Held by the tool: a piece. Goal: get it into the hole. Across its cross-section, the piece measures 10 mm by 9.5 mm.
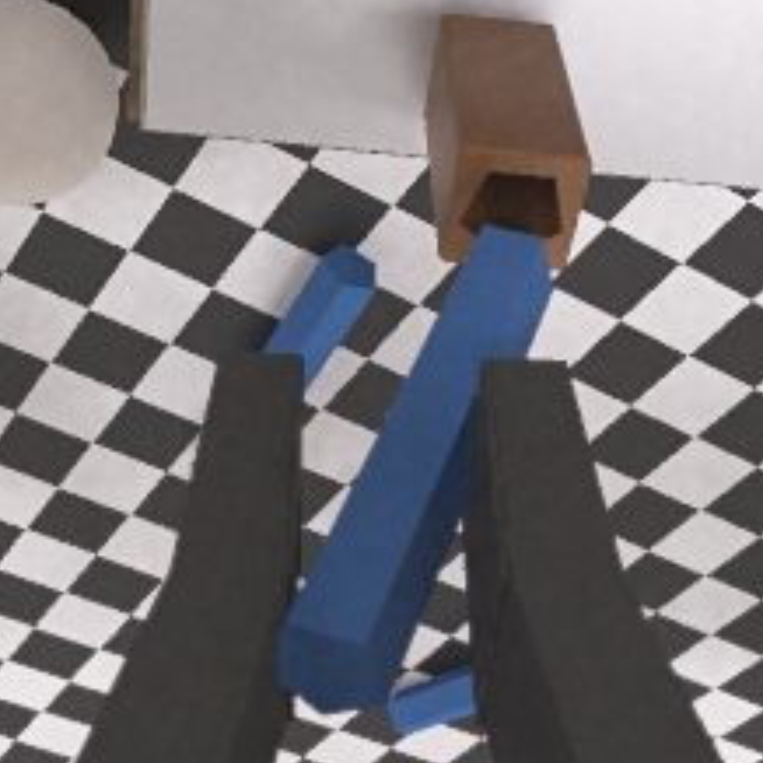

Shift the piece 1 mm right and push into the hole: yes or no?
No. Swing the piece's tail end 19 degrees right and 6 degrees farther from the camera, pivoting on its tip. Roll it 5 degrees clockwise, as seen from its tail end. Then make that move, and slide it straight in.
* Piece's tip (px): [509, 265]
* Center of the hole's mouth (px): [514, 213]
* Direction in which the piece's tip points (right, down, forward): [0.34, -0.56, 0.75]
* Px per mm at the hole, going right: 9.3
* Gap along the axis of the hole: 10 mm
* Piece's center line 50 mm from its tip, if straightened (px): [574, 651]
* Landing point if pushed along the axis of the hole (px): [500, 212]
